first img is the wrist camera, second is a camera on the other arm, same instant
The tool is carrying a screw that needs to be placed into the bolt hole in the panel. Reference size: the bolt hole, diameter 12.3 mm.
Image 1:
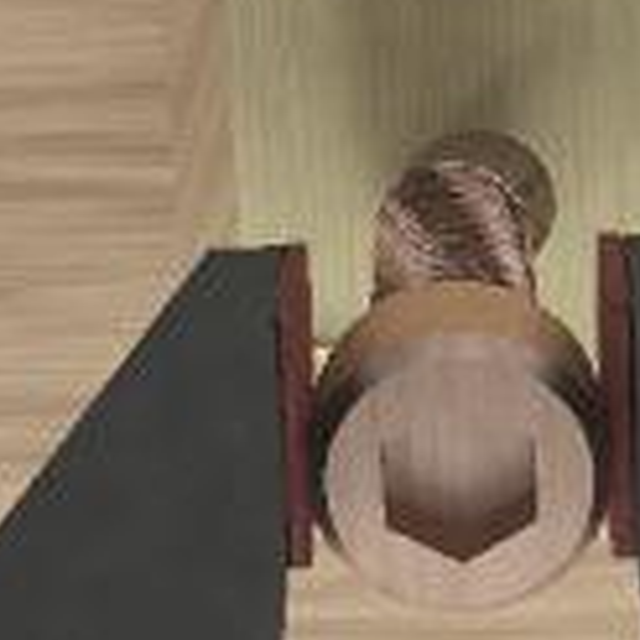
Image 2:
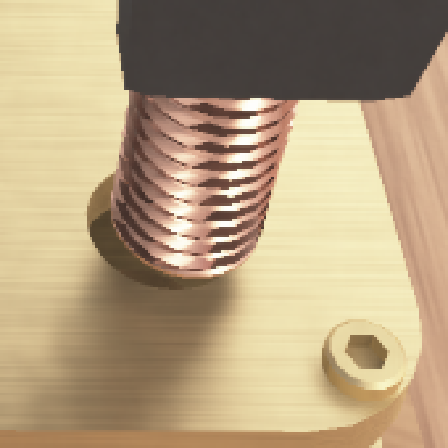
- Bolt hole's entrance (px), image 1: [476, 206]
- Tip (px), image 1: [451, 231]
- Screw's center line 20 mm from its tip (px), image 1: [454, 325]
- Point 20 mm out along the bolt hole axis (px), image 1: [481, 295]
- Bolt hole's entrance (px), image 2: [163, 224]
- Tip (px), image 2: [184, 218]
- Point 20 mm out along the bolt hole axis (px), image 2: [202, 52]
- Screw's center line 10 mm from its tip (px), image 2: [204, 134]
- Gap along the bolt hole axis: 3.3 mm
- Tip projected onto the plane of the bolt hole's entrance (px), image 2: [178, 245]
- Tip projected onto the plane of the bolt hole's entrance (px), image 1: [451, 218]
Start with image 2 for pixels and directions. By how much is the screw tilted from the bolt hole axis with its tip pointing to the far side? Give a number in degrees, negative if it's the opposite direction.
0
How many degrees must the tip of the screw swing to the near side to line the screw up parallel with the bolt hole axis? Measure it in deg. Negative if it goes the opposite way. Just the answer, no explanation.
0
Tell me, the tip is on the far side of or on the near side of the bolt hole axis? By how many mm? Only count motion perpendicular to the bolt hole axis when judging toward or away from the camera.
1.6 mm to the near side
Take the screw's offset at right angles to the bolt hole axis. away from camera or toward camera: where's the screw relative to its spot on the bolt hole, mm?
toward camera, 1.6 mm
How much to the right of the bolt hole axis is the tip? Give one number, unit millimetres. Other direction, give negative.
1.4
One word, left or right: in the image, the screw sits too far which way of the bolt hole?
right
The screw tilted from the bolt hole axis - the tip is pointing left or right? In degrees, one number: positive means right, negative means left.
0
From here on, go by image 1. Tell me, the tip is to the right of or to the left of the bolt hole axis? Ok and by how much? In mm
2.0 mm left
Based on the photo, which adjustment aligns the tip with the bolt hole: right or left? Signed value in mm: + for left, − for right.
-2.0
